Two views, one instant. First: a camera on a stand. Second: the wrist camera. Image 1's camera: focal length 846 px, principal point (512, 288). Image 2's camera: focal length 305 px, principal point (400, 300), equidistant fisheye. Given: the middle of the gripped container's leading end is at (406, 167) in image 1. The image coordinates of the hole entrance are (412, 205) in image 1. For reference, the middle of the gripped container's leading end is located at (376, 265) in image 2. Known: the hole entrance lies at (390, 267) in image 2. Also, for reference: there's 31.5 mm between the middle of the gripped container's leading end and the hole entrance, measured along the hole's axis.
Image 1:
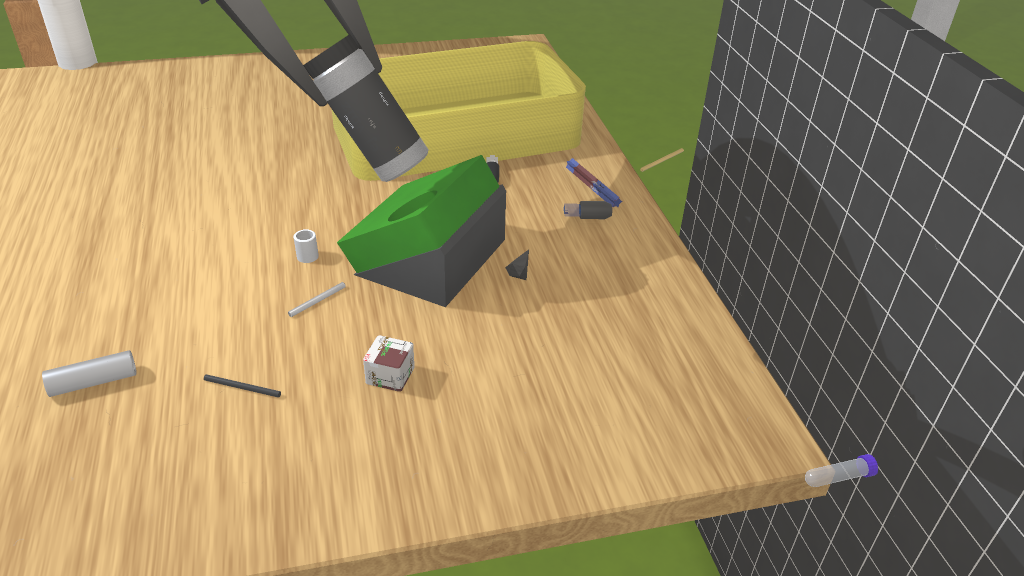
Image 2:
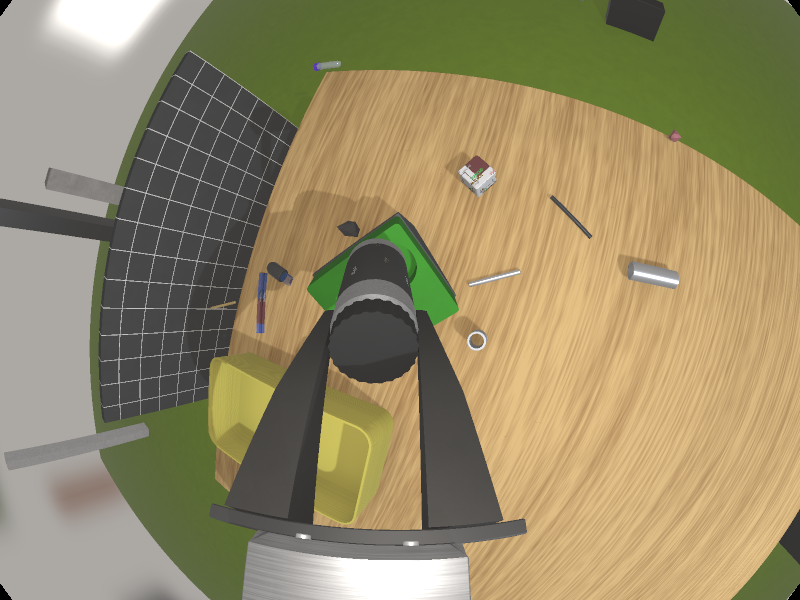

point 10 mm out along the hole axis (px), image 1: (406, 195)
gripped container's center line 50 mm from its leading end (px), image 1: (369, 113)
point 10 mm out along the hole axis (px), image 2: (389, 272)
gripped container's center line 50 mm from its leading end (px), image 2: (375, 295)
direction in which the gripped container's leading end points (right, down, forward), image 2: [-0.05, -0.47, 0.88]
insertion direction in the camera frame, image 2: [0.00, -0.46, 0.89]
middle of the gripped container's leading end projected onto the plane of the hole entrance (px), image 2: (379, 252)
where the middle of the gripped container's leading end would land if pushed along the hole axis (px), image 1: (426, 200)
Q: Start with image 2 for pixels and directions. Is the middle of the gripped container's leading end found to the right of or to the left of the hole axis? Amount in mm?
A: left, 11.2 mm
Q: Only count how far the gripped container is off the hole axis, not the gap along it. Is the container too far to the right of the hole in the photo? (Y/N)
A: N
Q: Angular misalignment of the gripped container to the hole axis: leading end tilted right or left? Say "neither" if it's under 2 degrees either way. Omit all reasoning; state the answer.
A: left
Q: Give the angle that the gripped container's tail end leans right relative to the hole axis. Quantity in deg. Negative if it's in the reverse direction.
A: 3.2
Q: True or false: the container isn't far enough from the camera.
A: True
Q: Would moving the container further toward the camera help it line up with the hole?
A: No
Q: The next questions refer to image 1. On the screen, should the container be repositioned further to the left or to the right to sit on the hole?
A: It should be repositioned further to the left.
